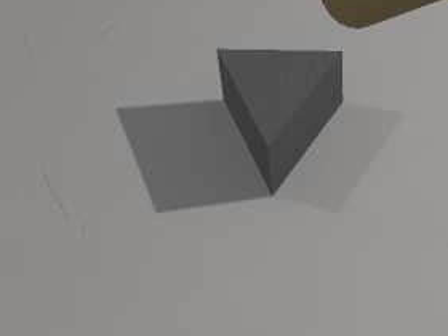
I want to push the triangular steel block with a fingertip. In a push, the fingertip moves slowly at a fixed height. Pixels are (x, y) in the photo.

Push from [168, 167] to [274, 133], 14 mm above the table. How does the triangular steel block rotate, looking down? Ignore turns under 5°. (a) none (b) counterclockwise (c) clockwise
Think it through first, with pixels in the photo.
In the photo, it goes mostly right.
The center of mass is at [277, 106].
The push's line passes below the center of mass.
Pushing right, below the center of mass, turns it counterclockwise.
Answer: b
